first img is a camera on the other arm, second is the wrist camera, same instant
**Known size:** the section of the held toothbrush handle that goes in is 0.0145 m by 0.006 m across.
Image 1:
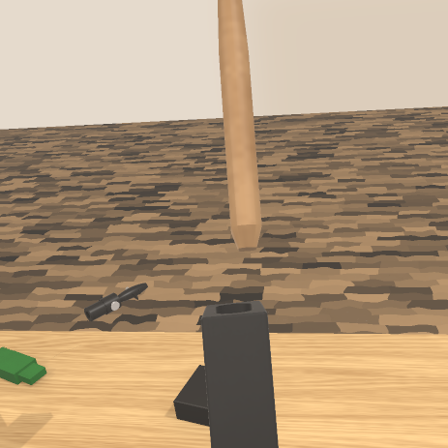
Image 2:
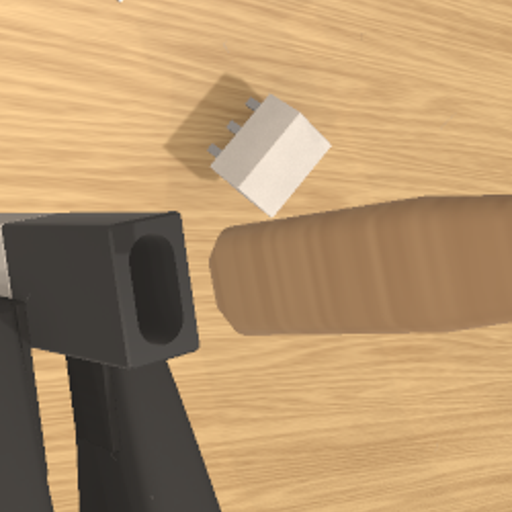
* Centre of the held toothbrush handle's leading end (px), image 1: (247, 249)
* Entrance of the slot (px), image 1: (233, 308)
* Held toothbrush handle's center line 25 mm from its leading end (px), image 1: (238, 129)
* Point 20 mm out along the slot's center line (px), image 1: (225, 207)
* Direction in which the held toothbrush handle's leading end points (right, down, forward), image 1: [0.08, 0.99, -0.12]
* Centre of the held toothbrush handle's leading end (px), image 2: (223, 282)
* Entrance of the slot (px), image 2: (156, 289)
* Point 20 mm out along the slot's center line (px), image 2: (240, 297)
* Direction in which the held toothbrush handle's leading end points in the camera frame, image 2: [-0.61, 0.13, 0.78]
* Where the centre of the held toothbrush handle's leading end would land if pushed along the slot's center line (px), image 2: (177, 278)
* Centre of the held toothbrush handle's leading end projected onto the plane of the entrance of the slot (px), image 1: (251, 305)

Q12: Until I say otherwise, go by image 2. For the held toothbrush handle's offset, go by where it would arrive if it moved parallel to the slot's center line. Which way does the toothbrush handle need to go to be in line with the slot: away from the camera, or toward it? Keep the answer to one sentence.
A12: It needs to go toward the camera.

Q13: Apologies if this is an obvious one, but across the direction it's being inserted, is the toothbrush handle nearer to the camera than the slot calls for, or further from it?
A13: further

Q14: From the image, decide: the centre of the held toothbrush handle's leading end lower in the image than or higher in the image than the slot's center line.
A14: Higher

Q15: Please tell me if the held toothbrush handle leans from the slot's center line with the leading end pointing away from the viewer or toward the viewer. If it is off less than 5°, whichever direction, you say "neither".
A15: neither

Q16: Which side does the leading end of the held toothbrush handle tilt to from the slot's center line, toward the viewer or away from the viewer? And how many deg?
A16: 0.9° away
